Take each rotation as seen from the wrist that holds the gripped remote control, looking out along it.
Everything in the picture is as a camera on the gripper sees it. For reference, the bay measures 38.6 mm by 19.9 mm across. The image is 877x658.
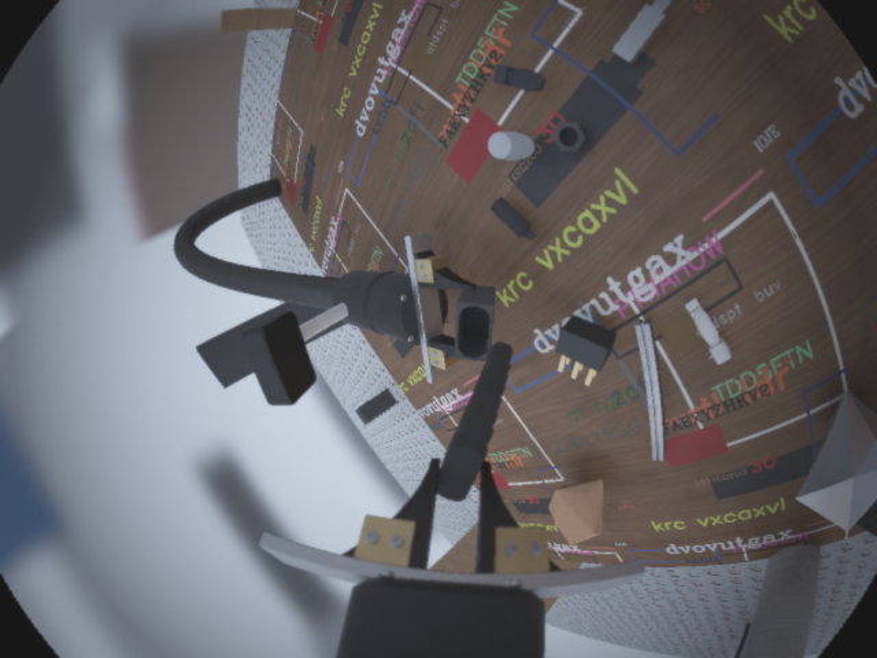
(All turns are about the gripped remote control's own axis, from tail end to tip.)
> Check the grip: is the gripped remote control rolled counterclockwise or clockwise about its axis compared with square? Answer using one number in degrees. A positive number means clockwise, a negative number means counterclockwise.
+11
